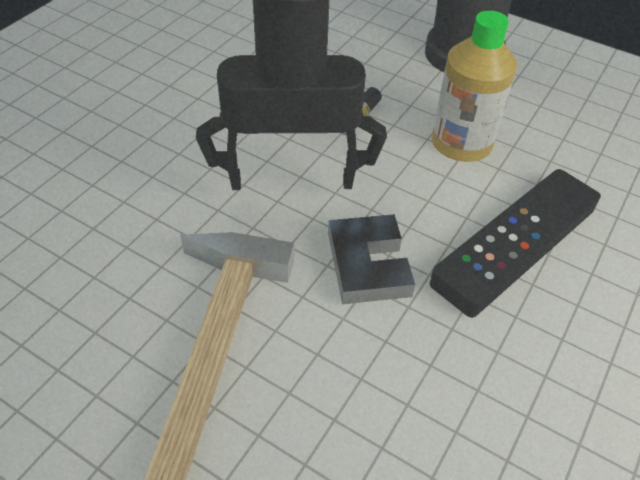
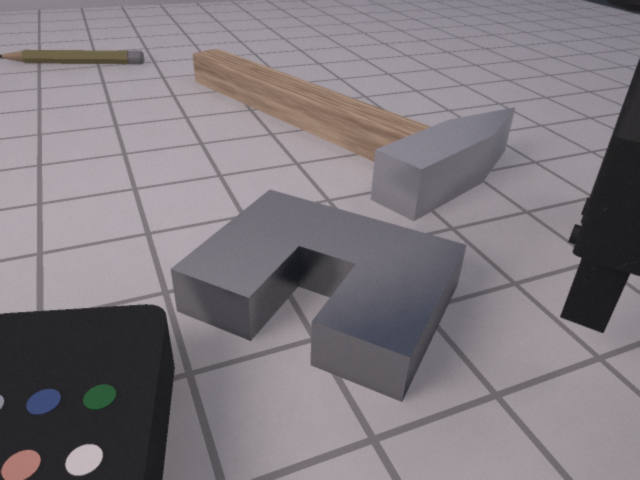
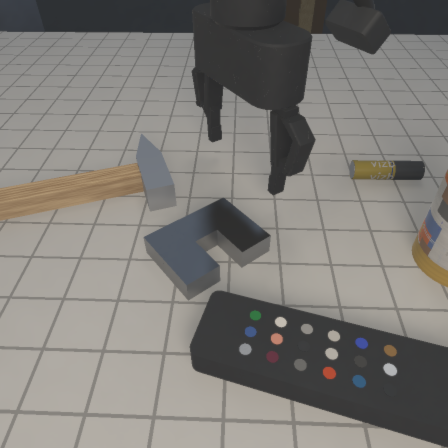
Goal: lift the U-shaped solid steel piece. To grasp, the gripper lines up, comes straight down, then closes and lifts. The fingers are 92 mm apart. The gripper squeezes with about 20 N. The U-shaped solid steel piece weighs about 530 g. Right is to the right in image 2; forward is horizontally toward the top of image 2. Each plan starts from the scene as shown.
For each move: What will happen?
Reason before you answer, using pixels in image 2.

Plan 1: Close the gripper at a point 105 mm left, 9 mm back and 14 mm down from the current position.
Open fingertips: (213, 358) and (368, 218)
Their height above the table: 6 mm
Way in: clear.
The fingers overlap it by 11 mm from their tips.
Width at the pads: 59 mm
Once gripped, the pads press on it about 5° from head-on.
Weight: about 530 g
Center of mass: (327, 273), 10 mm horizontally from the middle of where it's gripped
The pads can hold that.
Answer: It's held firmly, and lifts cleanly.

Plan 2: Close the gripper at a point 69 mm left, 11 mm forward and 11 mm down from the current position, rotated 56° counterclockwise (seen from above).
Open fingertips: (348, 184) and (479, 319)
Their height above the table: 8 mm
Way in: clear.
The fingers overlap it by 9 mm from their tips.
They meet a corner or a slope.
That's too steep for friction to hold.
Answer: It slips out as the fingers close.

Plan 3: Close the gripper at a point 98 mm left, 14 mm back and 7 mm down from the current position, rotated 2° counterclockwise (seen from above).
Open fingertips: (237, 358) and (384, 210)
Their height above the table: 12 mm
Way in: clear.
The fingers overlap it by 5 mm from their tips.
Width at the pads: 28 mm
Once gripped, the pads press on it head-on.
Weight: about 530 g
Center of mass: (327, 273), 14 mm horizontally from the middle of where it's gripped
The pads can hold that.
Answer: It's held firmly, and lifts cleanly.

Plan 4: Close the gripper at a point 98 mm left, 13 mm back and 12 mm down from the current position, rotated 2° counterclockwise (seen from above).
Open fingertips: (240, 368) and (384, 219)
Their height above the table: 7 mm
Way in: clear.
The fingers overlap it by 10 mm from their tips.
Width at the pads: 27 mm
Once gripped, the pads press on it head-on.
Weight: about 530 g
Center of mass: (327, 273), 15 mm horizontally from the middle of where it's gripped
The pads can hold that.
Answer: It's held firmly, and lifts cleanly.
